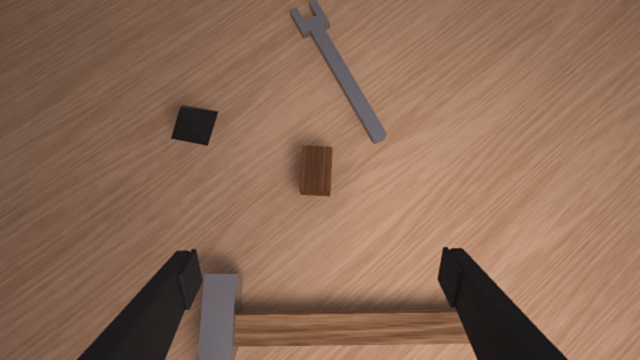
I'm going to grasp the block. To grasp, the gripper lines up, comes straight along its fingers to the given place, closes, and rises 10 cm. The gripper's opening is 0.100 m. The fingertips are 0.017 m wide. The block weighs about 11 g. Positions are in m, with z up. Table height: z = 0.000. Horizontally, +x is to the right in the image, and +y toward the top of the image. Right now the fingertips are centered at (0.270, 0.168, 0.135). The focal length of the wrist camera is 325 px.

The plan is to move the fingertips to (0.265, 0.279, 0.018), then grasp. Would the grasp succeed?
No

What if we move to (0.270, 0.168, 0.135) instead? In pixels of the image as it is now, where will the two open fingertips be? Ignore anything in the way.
(198, 265) and (437, 263)

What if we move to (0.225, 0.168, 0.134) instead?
(93, 264) and (330, 263)
